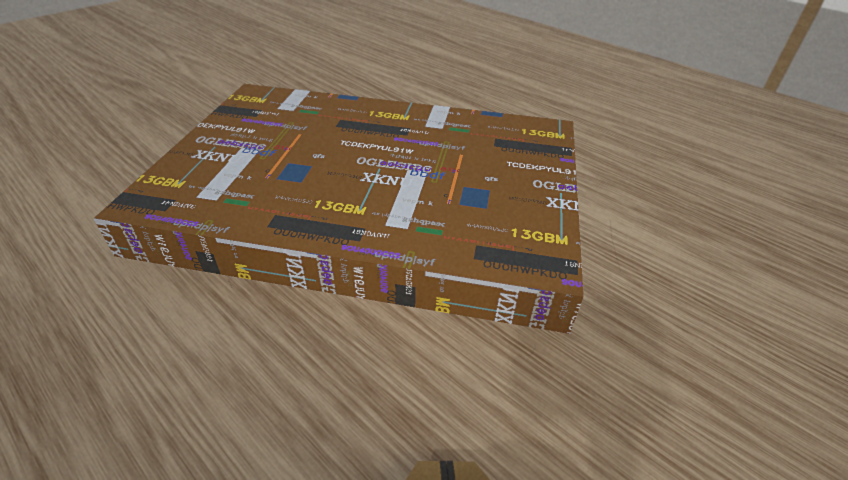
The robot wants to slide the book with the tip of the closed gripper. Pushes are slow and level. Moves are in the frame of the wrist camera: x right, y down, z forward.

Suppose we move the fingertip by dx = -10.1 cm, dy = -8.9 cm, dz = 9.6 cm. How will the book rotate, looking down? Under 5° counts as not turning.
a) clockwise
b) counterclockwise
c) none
a

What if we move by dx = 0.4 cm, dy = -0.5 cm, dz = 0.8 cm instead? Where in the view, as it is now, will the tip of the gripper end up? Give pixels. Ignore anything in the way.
(456, 444)
